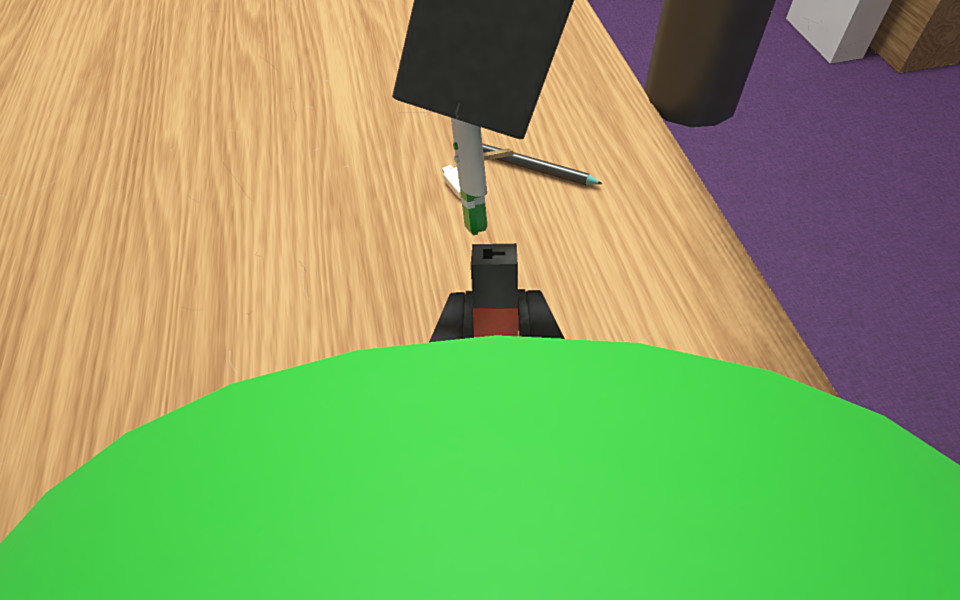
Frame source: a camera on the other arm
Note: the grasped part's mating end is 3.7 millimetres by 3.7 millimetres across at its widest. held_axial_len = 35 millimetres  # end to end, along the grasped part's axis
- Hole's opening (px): (494, 253)
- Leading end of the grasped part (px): (477, 231)
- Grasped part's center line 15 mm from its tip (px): (468, 150)
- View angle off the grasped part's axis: 70°
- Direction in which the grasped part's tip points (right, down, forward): [0.10, 0.89, 0.45]
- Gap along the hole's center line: 4 mm
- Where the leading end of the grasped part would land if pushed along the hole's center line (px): (478, 250)

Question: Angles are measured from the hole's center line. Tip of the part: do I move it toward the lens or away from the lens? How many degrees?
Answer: Away from the lens, 4°

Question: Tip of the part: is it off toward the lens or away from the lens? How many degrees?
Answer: Toward the lens, 4°

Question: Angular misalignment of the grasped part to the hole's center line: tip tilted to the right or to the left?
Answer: Right

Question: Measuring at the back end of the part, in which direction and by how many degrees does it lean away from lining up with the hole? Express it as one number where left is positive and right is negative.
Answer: +4°

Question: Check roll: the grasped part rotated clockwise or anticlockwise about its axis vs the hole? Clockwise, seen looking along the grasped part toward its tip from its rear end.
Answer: Anticlockwise

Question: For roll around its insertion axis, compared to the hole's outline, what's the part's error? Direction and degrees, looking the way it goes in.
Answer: Counterclockwise 21°

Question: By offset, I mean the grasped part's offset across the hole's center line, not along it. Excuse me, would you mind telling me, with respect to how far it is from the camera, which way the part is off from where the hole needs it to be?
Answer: Too far from the camera

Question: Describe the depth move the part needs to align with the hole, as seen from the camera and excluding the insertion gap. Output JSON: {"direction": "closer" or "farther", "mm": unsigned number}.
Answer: {"direction": "closer", "mm": 1}
